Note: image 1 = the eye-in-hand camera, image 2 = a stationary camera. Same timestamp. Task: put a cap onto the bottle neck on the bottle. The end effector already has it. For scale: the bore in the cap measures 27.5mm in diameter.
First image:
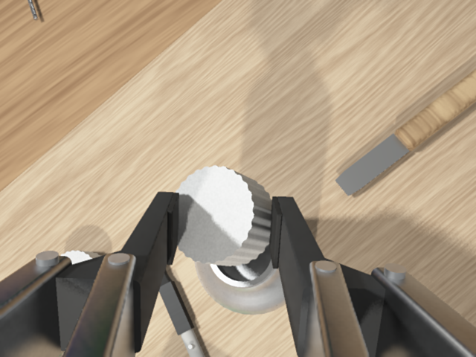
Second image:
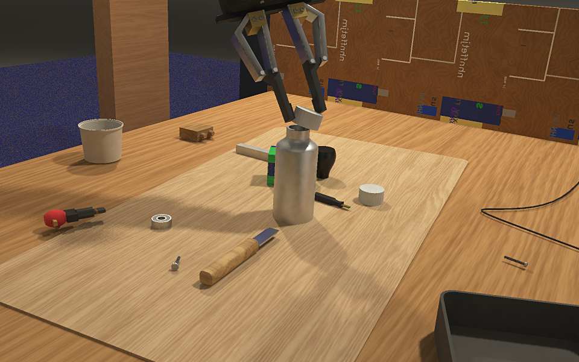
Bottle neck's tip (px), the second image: [298, 127]
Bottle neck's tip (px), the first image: [242, 251]
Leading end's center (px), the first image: [234, 220]
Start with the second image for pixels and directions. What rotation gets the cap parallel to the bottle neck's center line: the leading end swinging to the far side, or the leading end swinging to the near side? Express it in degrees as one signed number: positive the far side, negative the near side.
7
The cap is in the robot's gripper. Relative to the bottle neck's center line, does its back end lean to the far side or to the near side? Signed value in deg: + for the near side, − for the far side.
-7
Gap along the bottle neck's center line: 5.1 mm
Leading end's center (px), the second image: [304, 125]
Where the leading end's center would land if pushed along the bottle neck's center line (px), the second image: [304, 129]
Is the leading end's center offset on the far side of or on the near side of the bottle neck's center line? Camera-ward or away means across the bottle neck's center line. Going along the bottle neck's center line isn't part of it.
Near side
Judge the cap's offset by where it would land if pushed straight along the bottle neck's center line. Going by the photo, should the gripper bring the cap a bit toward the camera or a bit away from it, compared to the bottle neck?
A bit away from the camera, 8.5 mm.
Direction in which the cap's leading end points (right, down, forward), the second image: [-0.35, 0.91, 0.23]
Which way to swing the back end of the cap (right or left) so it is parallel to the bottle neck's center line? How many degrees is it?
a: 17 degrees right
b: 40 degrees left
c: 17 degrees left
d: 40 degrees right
c
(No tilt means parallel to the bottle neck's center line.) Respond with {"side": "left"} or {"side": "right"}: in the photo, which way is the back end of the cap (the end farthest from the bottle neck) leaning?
{"side": "right"}
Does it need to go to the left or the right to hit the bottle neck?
left
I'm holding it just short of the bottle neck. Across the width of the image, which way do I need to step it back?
To the left.
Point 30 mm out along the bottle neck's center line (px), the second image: [300, 101]
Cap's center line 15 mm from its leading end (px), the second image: [309, 112]
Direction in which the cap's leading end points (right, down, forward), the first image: [0.46, 0.21, 0.86]
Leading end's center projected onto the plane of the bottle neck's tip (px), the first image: [236, 222]
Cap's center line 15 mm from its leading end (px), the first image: [212, 214]
